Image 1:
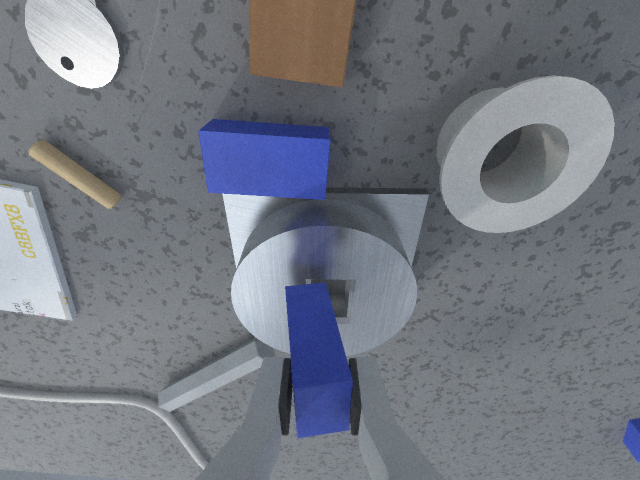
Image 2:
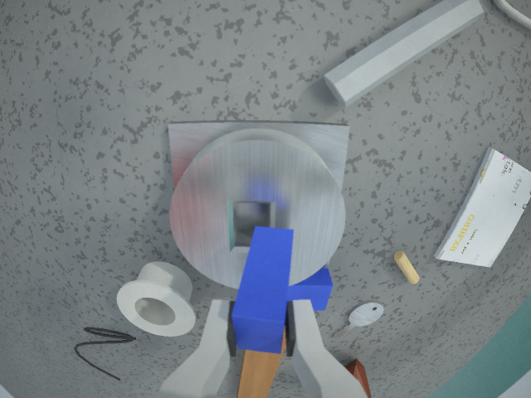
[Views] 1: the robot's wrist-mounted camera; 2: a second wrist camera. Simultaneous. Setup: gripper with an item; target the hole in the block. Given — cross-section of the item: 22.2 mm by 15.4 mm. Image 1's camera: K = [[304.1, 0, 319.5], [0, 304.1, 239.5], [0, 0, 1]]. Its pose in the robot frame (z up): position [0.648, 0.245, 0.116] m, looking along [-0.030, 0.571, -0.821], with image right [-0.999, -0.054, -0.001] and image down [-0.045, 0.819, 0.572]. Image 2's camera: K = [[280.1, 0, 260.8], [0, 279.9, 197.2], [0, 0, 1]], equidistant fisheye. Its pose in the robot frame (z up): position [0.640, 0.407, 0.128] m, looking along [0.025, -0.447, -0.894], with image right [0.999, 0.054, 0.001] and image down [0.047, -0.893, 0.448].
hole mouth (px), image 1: (329, 302)
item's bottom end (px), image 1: (306, 306)
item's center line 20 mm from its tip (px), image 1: (312, 345)
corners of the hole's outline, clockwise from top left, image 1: (310, 282), (350, 283), (347, 321), (310, 320)
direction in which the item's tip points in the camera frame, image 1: [-0.15, -0.47, 0.87]
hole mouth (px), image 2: (251, 228)
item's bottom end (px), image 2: (274, 247)
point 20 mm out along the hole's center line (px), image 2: (250, 257)
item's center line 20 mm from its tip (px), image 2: (267, 283)
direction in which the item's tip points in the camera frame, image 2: [0.15, -0.54, 0.83]
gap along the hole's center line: 6.9 mm
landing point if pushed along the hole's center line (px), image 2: (273, 238)
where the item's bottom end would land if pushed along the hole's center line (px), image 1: (306, 294)

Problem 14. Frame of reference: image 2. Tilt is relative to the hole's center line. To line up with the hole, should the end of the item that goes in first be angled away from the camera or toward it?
away

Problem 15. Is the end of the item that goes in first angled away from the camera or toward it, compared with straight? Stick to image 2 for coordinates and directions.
toward

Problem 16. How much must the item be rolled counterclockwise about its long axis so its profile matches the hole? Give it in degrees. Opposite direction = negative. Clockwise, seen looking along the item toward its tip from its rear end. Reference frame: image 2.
-1

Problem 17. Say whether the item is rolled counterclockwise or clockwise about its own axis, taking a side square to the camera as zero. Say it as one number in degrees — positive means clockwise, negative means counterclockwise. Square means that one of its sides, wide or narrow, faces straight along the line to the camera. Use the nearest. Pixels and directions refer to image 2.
-6

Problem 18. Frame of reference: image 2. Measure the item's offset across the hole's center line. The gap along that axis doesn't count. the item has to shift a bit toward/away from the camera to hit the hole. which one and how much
toward, 5.3 mm

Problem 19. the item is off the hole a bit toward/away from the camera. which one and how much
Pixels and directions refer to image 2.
away, 5.3 mm

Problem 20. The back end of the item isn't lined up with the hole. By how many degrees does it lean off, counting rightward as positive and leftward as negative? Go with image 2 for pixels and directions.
-9°

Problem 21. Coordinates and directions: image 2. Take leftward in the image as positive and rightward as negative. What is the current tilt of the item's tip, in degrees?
-9°

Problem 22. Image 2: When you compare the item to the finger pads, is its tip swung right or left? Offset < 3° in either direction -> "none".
right
